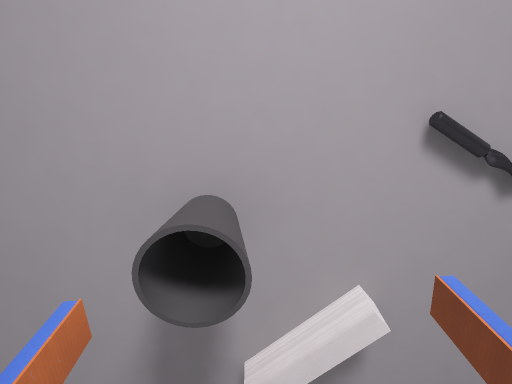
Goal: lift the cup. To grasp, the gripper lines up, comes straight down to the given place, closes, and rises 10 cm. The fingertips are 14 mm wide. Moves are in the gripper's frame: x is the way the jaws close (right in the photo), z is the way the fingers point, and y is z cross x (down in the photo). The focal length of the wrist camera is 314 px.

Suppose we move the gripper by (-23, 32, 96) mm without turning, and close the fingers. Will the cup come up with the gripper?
Yes

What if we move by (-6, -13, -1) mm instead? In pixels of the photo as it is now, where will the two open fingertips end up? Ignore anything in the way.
(54, 284) and (418, 259)
